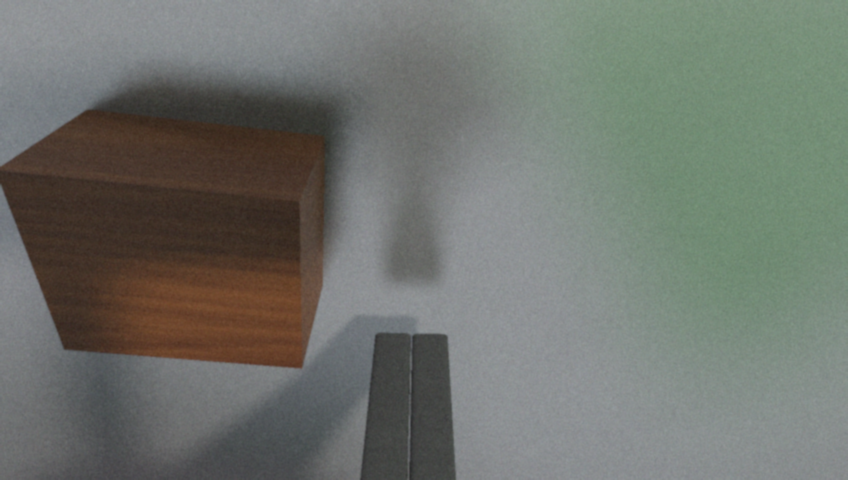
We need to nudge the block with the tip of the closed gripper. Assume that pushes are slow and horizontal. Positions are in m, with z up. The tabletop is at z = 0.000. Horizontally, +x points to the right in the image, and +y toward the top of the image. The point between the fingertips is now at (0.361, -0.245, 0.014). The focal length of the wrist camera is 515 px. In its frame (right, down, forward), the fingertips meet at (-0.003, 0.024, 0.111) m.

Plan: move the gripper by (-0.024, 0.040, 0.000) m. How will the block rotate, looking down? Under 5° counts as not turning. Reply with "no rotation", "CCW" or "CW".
CCW
